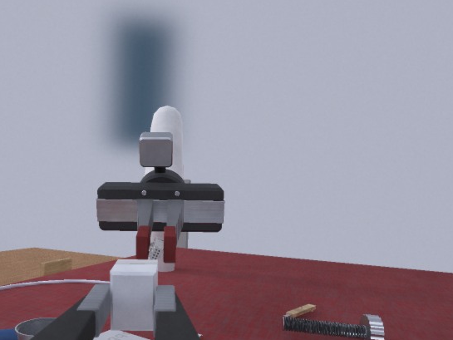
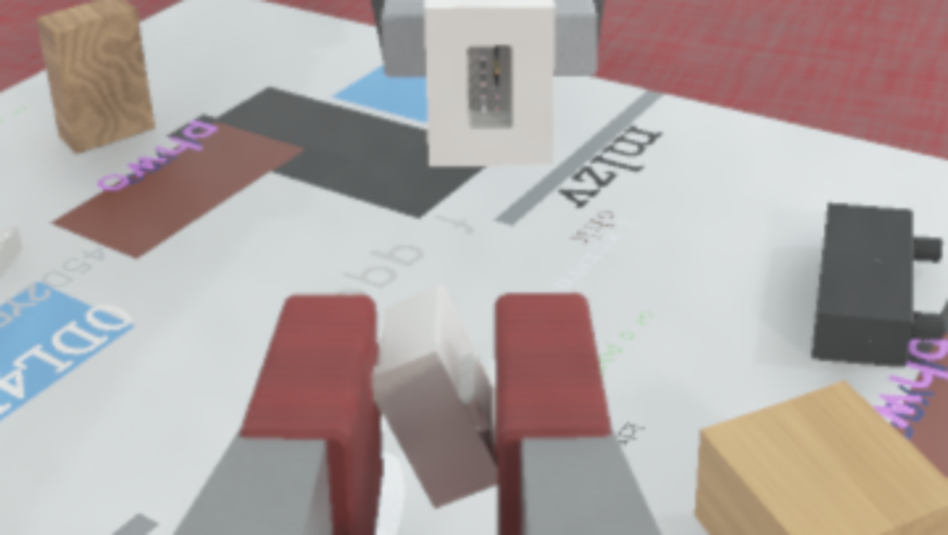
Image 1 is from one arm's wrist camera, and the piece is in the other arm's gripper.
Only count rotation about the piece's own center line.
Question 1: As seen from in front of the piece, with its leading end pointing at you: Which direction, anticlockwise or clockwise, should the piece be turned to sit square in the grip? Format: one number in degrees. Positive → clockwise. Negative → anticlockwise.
-24

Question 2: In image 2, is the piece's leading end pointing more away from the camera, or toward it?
away
